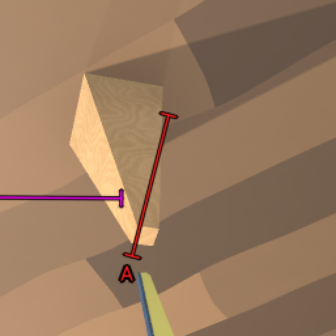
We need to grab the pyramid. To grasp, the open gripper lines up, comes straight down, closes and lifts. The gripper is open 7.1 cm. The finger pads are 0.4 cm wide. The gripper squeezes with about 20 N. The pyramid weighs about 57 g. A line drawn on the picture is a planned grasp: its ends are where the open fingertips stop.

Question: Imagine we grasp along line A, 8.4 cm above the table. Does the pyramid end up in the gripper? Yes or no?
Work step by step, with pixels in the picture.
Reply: Open fingertips: (132, 256) and (168, 115)
Way in: clear.
The fingers overlap it by 2.6 cm from their tips.
Width at the pads: 1.7 cm
Once gripped, the pads press on it about 10° from head-on.
Weight: about 57 g
Center of mass: (120, 141), 0.5 cm horizontally from the middle of where it's gripped
The pads can hold that.
Answer: Yes
